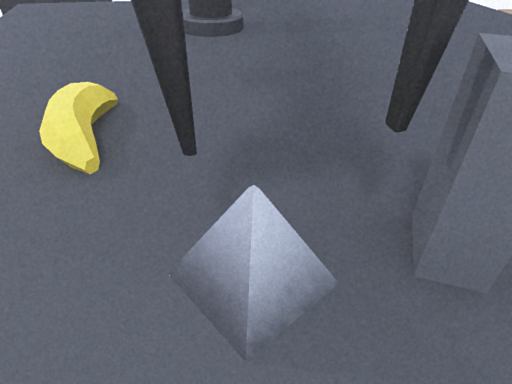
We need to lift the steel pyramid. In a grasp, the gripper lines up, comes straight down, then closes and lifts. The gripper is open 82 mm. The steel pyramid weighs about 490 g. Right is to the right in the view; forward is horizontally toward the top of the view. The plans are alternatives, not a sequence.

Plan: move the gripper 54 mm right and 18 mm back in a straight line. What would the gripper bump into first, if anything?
The tall plastic block

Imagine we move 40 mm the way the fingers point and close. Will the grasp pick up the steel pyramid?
No.

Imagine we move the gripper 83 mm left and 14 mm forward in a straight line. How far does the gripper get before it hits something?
All the way

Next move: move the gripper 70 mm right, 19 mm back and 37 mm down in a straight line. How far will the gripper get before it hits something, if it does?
About 16 mm
